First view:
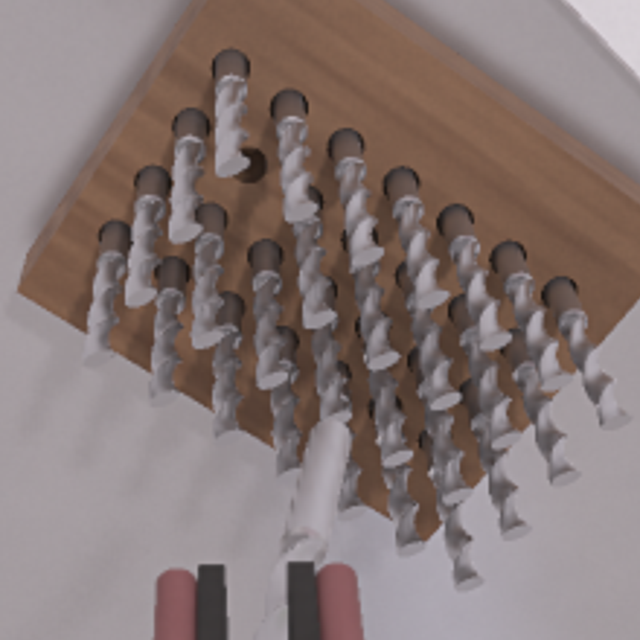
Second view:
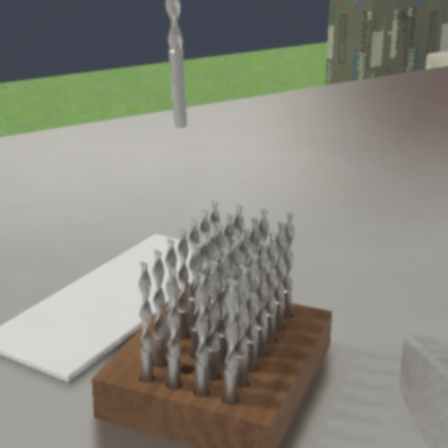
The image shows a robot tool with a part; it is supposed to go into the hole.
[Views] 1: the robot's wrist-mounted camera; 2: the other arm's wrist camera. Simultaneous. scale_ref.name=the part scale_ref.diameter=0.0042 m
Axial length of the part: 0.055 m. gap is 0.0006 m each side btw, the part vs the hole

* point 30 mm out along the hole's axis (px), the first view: [252, 242]
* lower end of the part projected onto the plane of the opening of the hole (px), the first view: [297, 166]
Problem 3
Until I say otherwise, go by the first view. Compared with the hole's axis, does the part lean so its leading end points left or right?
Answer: right
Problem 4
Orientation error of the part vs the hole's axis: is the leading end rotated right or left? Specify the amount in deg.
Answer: 8.5° right
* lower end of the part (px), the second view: [180, 125]
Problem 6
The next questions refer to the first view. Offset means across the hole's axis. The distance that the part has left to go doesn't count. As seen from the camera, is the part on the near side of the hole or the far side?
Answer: far
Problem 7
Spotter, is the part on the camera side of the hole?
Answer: No
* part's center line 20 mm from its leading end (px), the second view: [176, 64]
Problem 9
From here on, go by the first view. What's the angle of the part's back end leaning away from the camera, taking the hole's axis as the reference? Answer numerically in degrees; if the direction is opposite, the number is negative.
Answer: -5.3
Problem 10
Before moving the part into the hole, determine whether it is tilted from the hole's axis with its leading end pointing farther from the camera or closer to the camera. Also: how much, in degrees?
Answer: 5.3° farther
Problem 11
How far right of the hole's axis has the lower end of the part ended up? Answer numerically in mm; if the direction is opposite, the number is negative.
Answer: 6.9
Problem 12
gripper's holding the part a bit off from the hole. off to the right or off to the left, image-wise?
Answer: to the right
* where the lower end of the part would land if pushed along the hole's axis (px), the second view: [183, 358]
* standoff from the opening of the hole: 82.6 mm
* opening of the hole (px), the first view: [248, 165]
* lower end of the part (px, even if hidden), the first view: [330, 437]
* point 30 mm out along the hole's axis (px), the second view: [185, 289]
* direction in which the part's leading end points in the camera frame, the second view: [0.07, 0.87, 0.49]
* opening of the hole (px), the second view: [186, 369]
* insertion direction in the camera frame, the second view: [0.01, 0.94, 0.34]
